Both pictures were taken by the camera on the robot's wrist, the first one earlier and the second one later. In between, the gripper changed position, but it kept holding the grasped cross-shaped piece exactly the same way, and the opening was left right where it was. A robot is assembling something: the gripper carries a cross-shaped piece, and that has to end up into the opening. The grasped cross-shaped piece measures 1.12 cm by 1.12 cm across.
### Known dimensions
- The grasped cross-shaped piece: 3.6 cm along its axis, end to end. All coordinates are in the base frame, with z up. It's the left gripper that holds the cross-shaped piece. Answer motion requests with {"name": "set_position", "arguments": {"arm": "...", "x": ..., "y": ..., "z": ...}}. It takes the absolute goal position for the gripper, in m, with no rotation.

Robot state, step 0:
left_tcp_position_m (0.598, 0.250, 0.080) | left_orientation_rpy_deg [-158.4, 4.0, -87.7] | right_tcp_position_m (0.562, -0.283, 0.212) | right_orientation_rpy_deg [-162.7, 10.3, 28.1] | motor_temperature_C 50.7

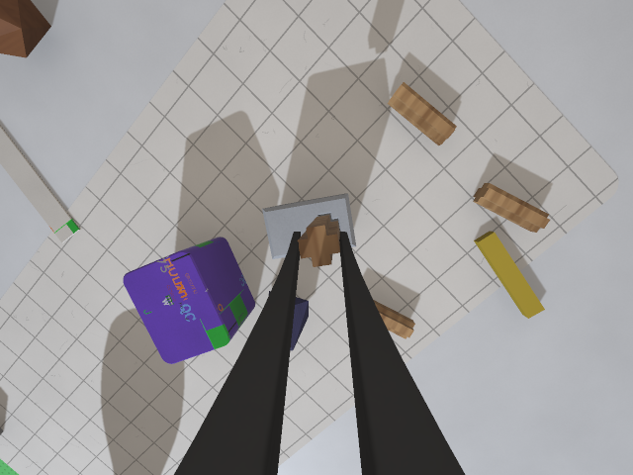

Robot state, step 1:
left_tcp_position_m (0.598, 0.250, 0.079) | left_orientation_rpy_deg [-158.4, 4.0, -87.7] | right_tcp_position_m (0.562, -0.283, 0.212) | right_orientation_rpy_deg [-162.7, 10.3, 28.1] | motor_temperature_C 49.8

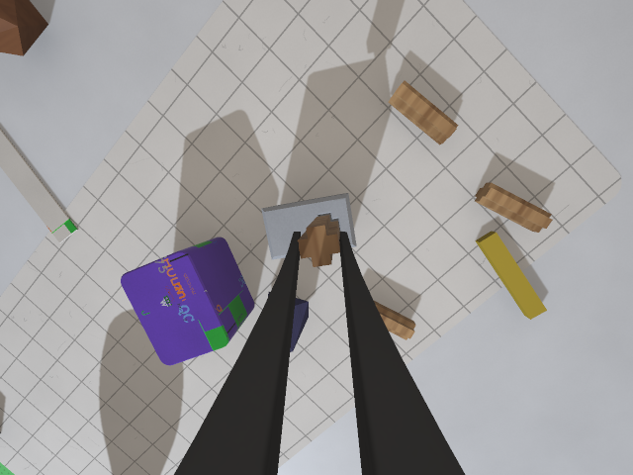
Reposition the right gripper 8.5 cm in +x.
{"name": "set_position", "arguments": {"arm": "right", "x": 0.647, "y": -0.283, "z": 0.212}}
